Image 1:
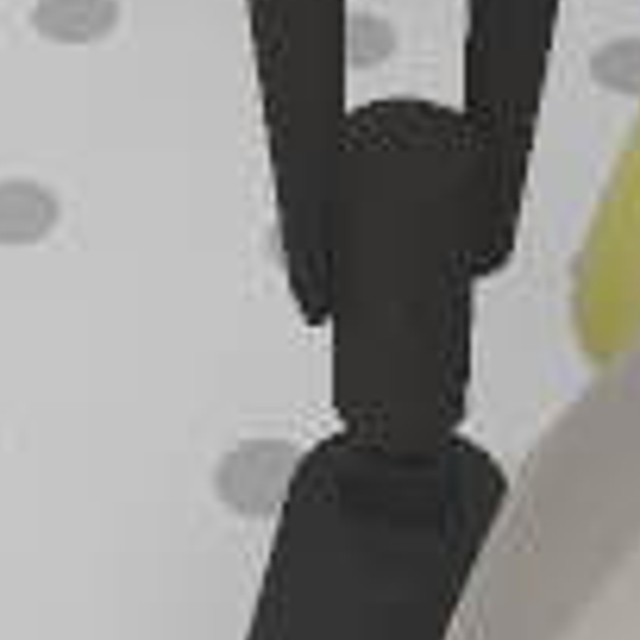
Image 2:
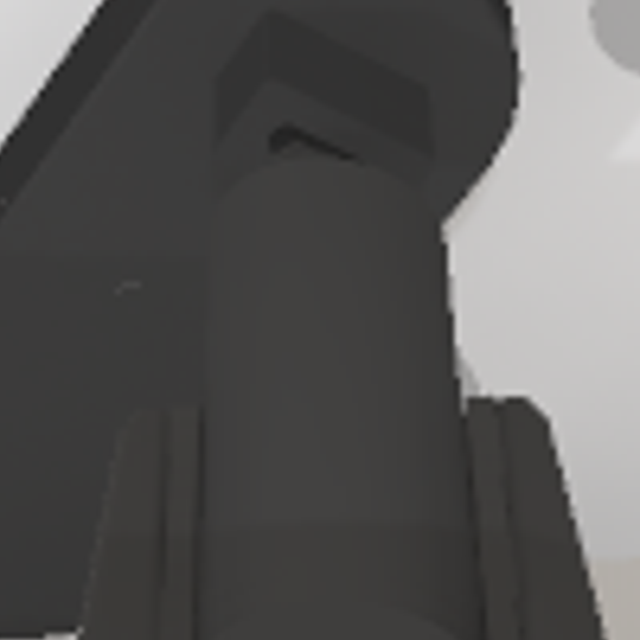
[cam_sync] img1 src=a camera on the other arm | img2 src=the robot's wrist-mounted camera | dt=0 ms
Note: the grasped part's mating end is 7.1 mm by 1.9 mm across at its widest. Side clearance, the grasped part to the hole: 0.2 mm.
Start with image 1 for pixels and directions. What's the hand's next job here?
Turn the grasped part 3° clockwise, as seen from its rear end. Then push it straight in.
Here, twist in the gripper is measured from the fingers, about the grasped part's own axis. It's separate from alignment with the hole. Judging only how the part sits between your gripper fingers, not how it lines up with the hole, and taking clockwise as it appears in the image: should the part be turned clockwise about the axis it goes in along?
No
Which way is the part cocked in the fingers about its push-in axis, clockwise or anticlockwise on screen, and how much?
clockwise, 30°
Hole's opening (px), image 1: [398, 454]
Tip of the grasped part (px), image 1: [399, 451]
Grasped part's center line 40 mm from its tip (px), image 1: [405, 178]
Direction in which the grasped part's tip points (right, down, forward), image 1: [-0.02, 0.64, 0.77]
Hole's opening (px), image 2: [324, 159]
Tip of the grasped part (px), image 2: [325, 165]
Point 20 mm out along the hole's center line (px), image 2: [330, 368]
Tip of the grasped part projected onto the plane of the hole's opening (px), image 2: [325, 161]
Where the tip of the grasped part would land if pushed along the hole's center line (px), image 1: [399, 454]
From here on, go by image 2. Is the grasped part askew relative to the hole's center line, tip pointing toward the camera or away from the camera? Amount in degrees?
0°
